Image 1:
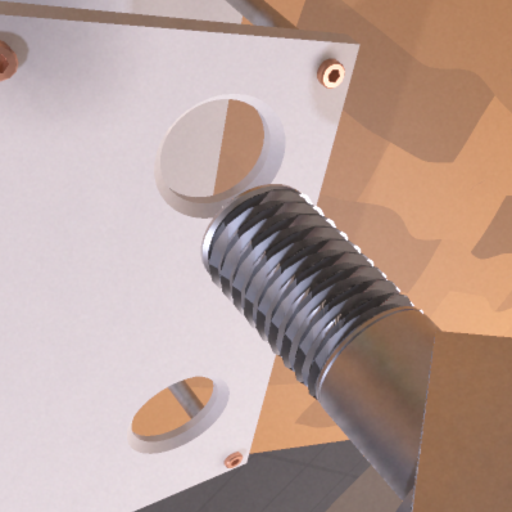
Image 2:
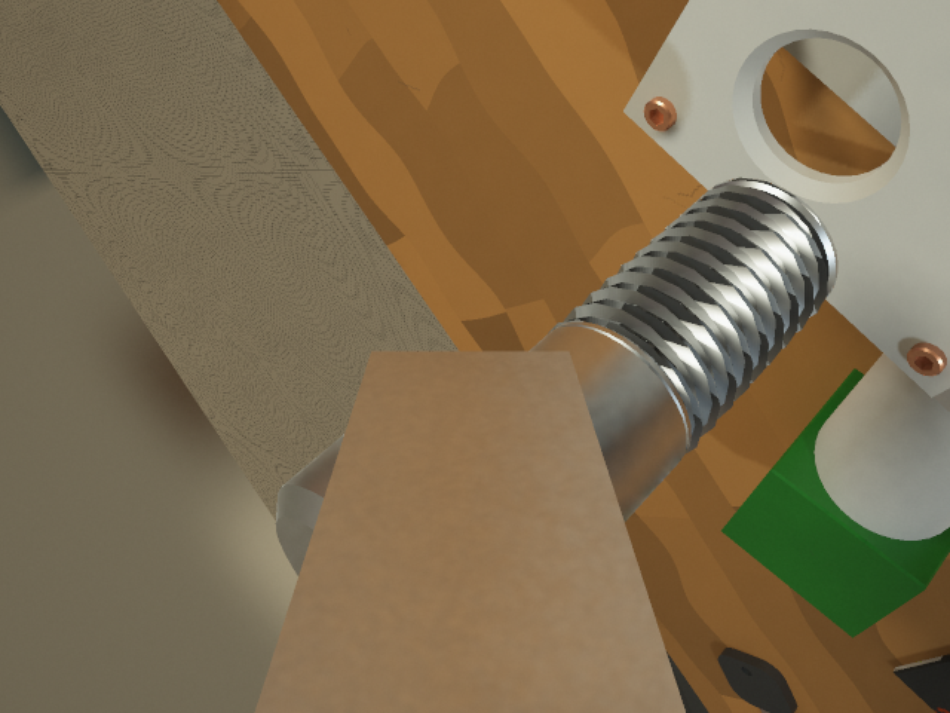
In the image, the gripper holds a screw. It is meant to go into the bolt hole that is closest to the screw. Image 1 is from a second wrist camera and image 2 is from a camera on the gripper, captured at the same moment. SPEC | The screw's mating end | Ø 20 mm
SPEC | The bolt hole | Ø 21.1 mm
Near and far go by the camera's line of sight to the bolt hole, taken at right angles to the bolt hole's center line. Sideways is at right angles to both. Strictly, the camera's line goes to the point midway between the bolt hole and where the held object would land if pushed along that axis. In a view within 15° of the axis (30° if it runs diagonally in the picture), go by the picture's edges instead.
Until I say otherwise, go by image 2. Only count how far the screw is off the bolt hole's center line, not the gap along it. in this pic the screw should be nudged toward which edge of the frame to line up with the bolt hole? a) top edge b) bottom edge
a
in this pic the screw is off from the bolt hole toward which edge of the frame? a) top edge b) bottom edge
b
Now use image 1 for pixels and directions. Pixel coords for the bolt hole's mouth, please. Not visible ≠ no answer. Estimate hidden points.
(224, 159)
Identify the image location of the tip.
(256, 233)
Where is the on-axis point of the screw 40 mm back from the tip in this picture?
(416, 404)
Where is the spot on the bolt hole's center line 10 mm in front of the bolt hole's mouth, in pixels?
(254, 190)
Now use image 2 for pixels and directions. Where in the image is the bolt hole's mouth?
(815, 120)
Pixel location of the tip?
(765, 245)
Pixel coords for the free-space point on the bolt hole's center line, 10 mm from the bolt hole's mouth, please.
(775, 156)
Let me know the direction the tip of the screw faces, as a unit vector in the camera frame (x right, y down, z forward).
[0.68, -0.58, 0.45]
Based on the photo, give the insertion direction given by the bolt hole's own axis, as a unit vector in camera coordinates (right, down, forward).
[0.68, -0.58, 0.45]
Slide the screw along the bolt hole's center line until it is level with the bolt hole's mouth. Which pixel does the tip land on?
(852, 159)
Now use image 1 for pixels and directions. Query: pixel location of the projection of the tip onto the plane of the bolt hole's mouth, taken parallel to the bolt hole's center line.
(186, 159)
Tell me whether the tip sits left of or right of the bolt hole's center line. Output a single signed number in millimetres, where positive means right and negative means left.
-4.7
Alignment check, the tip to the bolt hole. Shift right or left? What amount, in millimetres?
right, 4.7 mm
